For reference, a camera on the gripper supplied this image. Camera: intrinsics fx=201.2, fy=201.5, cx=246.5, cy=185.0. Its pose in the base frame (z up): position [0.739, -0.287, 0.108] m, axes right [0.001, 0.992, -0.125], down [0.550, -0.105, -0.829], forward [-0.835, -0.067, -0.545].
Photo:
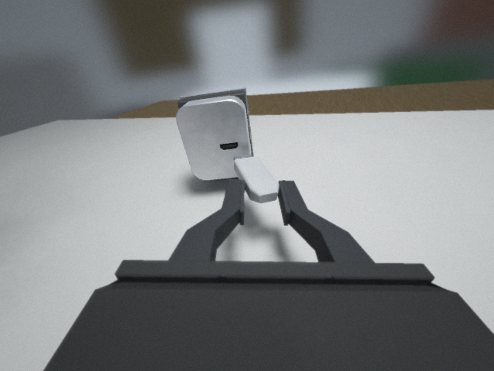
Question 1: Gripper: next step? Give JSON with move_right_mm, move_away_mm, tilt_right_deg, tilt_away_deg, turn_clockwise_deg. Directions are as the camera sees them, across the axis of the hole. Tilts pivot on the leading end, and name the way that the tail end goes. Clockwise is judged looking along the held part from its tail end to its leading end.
{"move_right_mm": -11.2, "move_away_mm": -3.8, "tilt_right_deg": -18, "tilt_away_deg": 0, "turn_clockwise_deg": -8}

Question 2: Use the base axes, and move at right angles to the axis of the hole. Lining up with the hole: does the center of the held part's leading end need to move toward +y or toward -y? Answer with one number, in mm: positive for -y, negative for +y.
10

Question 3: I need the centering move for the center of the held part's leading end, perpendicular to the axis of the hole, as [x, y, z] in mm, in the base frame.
[0.0, -9.9, 6.5]

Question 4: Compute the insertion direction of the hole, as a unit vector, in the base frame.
[-1.00, 0.00, 0.00]
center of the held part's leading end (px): x=242, y=157
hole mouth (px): x=229, y=146
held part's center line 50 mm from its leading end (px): x=267, y=197
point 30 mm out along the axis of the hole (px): x=225, y=163
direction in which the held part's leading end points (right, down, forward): [-0.32, -0.56, 0.77]
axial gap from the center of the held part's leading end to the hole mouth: 10 mm
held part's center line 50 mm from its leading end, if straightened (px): x=240, y=196
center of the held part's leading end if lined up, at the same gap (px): x=228, y=151
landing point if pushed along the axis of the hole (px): x=242, y=152
